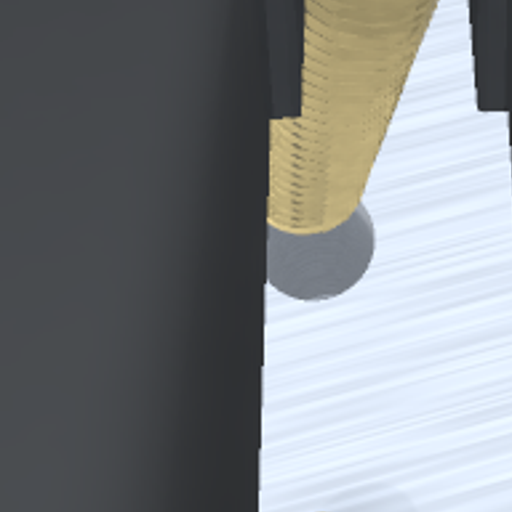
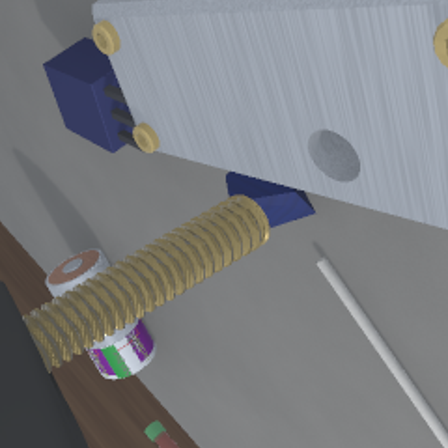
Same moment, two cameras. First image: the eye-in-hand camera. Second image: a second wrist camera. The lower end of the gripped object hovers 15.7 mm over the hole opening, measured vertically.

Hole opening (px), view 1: [314, 240]
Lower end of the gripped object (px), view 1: [303, 176]
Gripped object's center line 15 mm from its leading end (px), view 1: [327, 94]
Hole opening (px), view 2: [333, 156]
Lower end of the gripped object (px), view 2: [249, 219]
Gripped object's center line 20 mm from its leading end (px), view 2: [130, 288]
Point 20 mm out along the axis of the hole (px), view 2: [225, 236]
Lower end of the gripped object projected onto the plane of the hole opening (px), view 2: [334, 156]
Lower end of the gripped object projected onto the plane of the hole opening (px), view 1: [314, 242]
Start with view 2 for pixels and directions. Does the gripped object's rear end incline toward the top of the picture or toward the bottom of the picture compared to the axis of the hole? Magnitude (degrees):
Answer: 5 deg up
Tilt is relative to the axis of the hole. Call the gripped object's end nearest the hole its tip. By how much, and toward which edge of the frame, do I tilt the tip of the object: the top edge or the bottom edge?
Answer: 5° toward the top edge
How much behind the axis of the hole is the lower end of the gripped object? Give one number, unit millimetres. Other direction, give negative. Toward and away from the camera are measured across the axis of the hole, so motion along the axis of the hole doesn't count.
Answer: 0
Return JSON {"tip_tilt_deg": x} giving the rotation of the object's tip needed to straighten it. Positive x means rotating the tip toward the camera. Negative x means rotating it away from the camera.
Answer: {"tip_tilt_deg": 6}
